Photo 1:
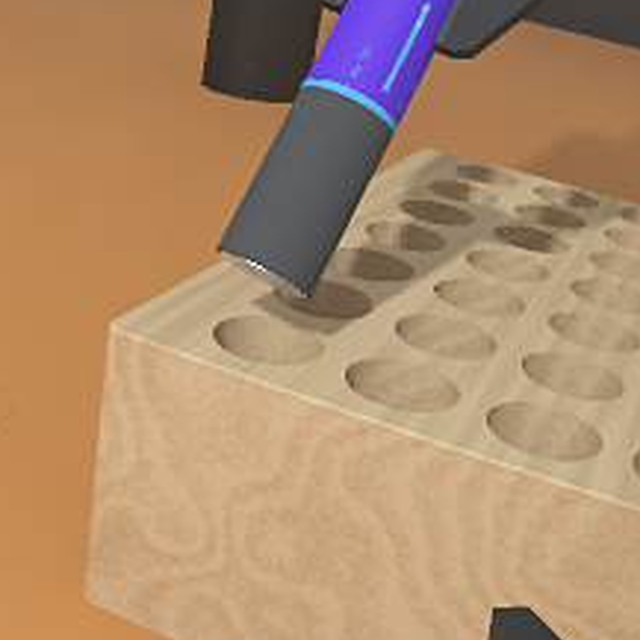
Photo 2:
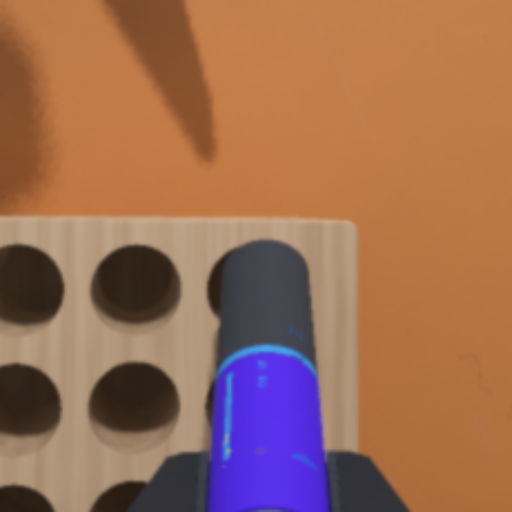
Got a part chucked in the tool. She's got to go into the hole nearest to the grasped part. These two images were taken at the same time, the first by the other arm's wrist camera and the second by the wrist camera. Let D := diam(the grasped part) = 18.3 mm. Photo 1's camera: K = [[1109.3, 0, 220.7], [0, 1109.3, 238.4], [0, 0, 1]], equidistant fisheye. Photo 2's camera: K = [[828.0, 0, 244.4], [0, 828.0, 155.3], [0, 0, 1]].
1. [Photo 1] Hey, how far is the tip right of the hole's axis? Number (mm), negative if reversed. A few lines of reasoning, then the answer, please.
Tip at [262, 275], hole at [268, 339]
Gap along the axis ≈ 13.4 mm
Pushed straight in, it lands at [251, 345]
Its miss has a component of 15.9 px left
Scale that way ≈ 5.65 px/mm
Offset = 15.9 / 5.65 = 2.8 mm
Final answer: -2.8
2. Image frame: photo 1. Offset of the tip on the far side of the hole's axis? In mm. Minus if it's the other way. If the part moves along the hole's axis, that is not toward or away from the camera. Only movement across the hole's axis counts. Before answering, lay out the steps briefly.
Tip at [262, 275], hole at [268, 339]
Gap along the axis ≈ 13.4 mm
Pushed straight in, it lands at [251, 345]
Its miss has a component of 8.7 px toward the camera
Scale that way ≈ 2.35 px/mm
Offset = 8.7 / 2.35 = 3.7 mm
Final answer: -3.7
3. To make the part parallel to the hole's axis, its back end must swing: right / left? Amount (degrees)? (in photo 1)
Left, 19 degrees
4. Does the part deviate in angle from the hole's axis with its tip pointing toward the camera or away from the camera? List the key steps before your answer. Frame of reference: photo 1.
If it were straight, the part would be seen about 69° from end-on
It's seen about 97° from end-on
Its back end leans 97 - 69 = 28° away from the camera, so its tip points toward the camera
Final answer: Toward
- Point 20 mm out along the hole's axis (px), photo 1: [285, 234]
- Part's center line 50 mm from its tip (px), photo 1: [389, 30]
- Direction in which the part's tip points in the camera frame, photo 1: [-0.47, 0.88, -0.13]
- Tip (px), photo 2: [265, 273]
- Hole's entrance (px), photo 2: [250, 289]
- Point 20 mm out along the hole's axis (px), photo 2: [264, 298]
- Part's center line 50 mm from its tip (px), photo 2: [267, 465]
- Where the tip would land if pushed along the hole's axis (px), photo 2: [256, 269]
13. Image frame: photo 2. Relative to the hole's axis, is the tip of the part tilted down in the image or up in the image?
Up
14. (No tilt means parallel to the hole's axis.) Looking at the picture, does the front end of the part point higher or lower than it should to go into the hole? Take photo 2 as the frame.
higher
